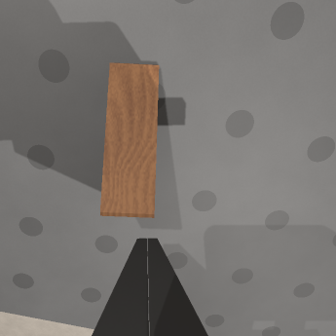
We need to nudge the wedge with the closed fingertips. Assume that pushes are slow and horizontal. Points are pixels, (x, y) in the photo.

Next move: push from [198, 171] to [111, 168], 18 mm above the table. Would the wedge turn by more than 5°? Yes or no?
Yes
